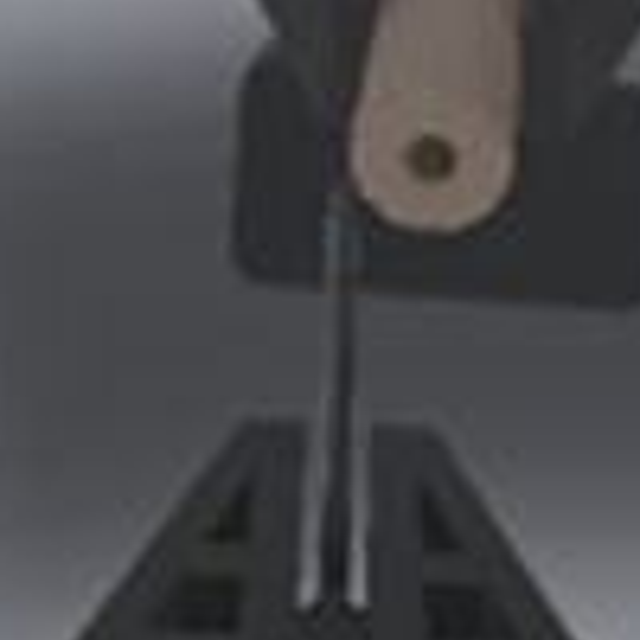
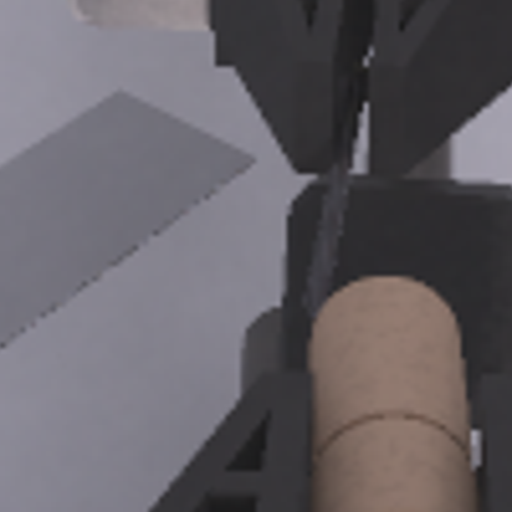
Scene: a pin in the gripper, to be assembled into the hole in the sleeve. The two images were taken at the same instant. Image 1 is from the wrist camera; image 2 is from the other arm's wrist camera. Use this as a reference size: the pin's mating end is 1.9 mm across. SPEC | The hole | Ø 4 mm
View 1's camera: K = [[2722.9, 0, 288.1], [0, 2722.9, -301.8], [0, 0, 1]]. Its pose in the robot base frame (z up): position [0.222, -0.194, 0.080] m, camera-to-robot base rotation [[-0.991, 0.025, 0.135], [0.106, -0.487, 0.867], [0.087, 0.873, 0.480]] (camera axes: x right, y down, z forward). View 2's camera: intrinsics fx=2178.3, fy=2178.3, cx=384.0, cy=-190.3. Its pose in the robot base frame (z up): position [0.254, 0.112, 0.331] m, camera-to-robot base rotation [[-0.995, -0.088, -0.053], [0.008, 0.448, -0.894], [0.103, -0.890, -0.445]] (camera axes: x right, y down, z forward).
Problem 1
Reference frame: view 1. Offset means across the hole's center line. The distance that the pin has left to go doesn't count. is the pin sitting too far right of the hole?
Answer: no

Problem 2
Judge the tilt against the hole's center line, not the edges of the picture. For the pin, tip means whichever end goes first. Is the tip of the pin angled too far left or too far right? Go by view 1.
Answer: Too far left

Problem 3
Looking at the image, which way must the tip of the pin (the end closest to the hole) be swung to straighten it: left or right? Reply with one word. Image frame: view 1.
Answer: right

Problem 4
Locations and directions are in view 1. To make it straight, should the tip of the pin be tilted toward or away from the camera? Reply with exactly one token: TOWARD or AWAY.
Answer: TOWARD

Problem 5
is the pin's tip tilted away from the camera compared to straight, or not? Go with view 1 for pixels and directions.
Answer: yes
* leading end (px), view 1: (345, 181)
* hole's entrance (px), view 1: (430, 160)
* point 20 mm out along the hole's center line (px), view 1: (410, 297)
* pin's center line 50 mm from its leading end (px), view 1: (333, 565)
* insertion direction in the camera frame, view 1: [0.12, -0.32, 0.94]
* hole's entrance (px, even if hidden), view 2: (385, 340)
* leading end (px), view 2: (312, 315)
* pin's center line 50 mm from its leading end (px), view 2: (354, 105)
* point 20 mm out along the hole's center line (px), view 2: (379, 228)
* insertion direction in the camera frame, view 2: [0.03, 0.28, -0.96]
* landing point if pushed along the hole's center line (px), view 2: (312, 349)
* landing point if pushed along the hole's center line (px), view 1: (352, 146)

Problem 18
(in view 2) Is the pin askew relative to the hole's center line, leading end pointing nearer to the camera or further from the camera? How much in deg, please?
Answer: nearer, 3°
